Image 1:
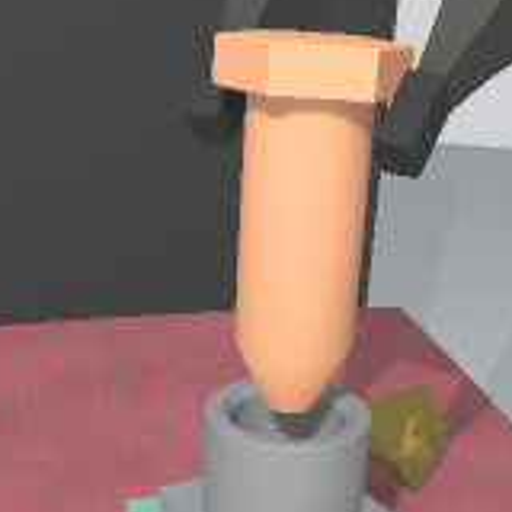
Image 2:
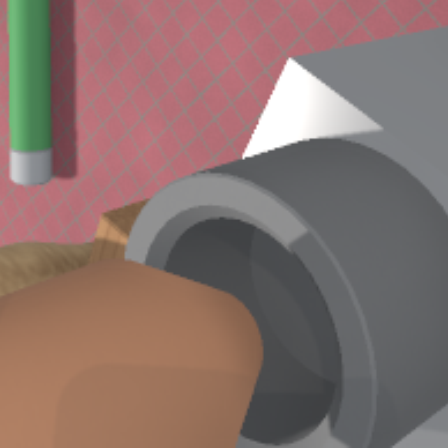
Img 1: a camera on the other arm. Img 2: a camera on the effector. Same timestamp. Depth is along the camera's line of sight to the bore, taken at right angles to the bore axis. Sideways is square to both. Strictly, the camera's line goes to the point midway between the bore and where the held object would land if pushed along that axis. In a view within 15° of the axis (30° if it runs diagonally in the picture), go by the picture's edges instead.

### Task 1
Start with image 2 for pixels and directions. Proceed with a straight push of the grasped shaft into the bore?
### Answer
Yes. It's lined up and straight, so guide it straight in.
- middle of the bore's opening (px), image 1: (288, 409)
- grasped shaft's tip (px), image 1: (289, 403)
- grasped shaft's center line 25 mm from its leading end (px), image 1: (296, 303)
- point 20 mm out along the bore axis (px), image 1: (294, 331)
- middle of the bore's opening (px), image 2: (232, 333)
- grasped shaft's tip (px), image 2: (225, 337)
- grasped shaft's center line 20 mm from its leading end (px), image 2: (114, 393)
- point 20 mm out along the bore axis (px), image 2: (122, 388)
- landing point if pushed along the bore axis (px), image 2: (233, 333)
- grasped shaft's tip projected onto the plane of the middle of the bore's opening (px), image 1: (288, 409)
